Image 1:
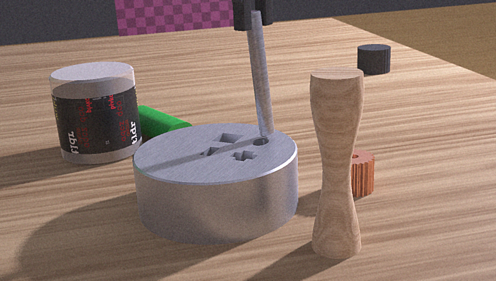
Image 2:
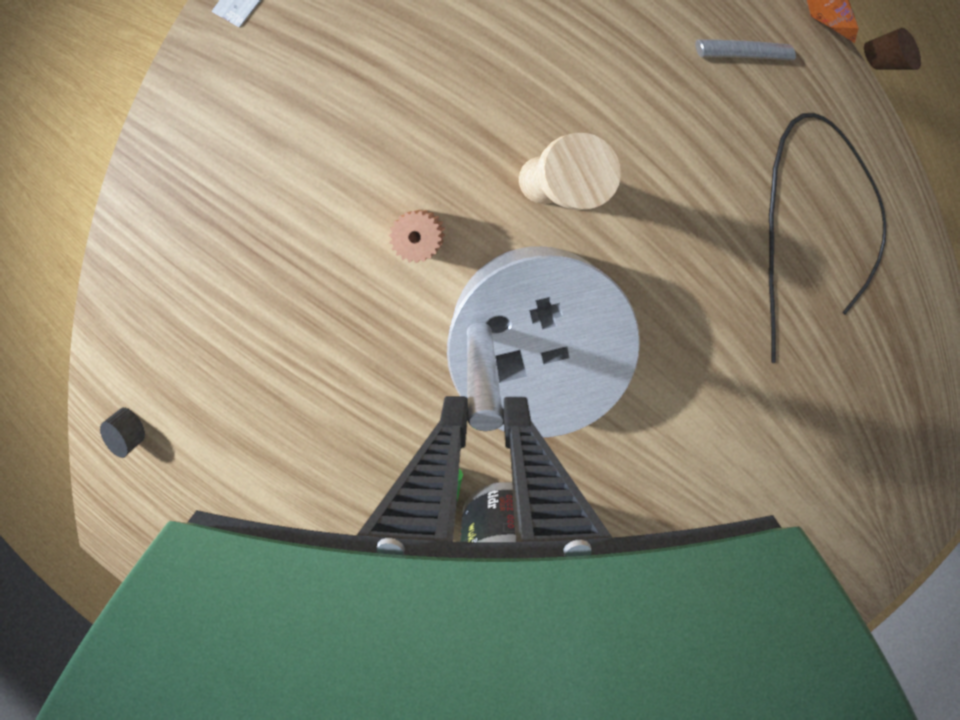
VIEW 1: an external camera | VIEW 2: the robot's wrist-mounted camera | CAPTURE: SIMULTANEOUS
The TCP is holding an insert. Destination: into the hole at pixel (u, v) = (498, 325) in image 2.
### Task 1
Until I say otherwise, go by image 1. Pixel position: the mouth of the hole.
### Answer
(260, 141)

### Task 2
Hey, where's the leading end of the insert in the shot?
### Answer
(267, 133)

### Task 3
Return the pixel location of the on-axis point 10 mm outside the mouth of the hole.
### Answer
(259, 127)

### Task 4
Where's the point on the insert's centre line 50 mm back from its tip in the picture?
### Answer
(258, 58)

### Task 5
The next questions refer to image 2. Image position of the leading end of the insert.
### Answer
(479, 330)

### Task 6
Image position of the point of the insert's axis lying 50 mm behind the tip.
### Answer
(483, 379)

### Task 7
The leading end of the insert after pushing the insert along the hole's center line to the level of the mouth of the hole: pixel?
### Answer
(479, 328)

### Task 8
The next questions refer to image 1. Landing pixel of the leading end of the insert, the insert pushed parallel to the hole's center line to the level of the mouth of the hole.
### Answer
(267, 137)

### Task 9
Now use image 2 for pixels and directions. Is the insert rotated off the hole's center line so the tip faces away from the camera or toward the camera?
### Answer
toward

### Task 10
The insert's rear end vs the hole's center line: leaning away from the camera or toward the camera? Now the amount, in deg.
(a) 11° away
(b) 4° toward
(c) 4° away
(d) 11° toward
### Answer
c

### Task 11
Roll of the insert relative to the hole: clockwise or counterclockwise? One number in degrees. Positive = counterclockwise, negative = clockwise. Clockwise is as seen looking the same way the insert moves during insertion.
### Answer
-15

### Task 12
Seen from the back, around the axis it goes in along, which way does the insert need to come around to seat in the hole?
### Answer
Counterclockwise

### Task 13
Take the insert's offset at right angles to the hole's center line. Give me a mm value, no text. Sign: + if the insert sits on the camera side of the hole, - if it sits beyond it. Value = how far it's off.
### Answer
-2

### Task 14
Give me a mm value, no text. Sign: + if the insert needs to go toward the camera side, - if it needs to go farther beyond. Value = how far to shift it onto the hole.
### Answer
2

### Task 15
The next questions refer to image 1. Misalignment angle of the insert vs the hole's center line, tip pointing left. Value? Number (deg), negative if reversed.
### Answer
-4

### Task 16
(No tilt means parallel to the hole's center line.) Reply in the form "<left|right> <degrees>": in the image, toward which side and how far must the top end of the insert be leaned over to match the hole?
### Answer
right 4
